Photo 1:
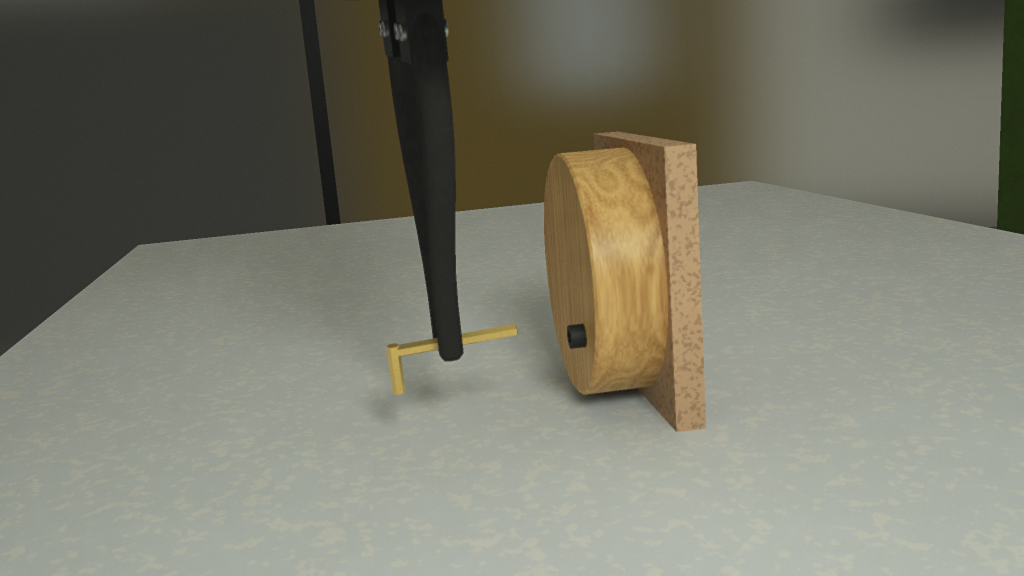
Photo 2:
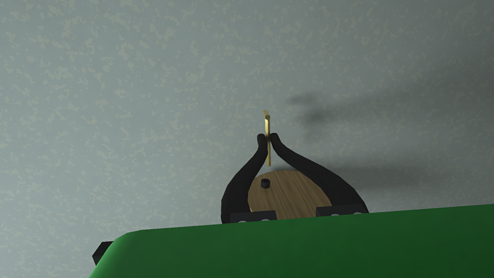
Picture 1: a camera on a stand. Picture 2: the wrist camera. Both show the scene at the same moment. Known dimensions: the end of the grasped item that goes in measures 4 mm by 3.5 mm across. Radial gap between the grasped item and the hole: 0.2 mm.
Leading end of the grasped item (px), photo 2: (268, 165)
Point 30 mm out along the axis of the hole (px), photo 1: (476, 348)
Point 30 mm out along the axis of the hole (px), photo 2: (268, 147)
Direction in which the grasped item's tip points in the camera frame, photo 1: [0.96, -0.16, 0.22]
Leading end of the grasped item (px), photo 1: (516, 329)
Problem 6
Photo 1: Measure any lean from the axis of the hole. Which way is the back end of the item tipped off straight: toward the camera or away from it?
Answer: The back end is tipped toward the camera.
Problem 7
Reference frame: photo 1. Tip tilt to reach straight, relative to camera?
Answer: 5° toward the camera.
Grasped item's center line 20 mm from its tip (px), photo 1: (454, 340)
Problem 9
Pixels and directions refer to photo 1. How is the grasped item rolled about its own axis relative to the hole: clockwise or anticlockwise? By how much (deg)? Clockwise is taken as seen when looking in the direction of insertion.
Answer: Can't tell exactly from this view: somewhere between 34° clockwise and 3° anticlockwise. A closer look or another angle would help.
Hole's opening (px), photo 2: (265, 180)
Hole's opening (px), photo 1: (569, 337)
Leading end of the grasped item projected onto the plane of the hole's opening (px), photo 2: (266, 184)
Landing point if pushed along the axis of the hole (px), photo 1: (568, 323)
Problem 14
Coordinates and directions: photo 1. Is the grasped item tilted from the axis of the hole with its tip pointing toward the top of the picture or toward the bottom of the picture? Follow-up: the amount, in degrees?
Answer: 4° up
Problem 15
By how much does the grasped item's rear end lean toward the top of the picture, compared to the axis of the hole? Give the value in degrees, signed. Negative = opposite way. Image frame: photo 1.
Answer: -4
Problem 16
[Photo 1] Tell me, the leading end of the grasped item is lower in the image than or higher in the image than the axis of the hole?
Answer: Higher
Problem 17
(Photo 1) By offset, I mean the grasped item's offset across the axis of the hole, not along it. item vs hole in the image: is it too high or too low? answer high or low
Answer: high
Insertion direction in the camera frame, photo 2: [-0.05, 0.92, 0.38]
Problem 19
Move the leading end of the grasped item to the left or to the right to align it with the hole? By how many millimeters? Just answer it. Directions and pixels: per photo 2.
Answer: 1.1 mm left
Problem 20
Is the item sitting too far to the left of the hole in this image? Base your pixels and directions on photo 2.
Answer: No
